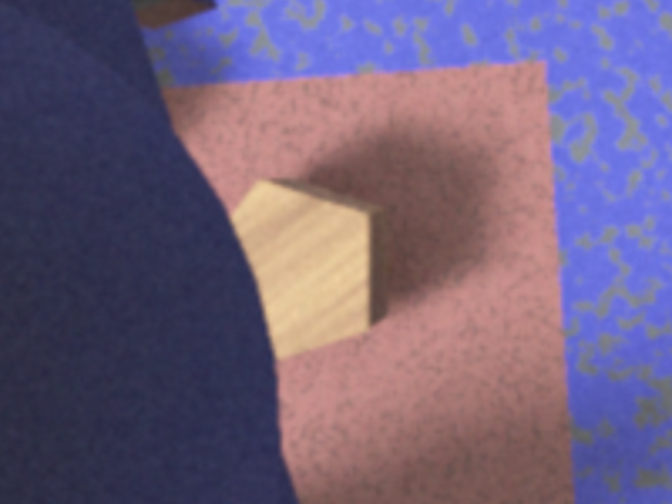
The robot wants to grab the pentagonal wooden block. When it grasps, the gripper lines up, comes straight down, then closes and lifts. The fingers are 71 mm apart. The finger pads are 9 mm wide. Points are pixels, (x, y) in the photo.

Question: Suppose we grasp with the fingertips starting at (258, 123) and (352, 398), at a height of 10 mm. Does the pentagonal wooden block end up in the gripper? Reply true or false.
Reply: true
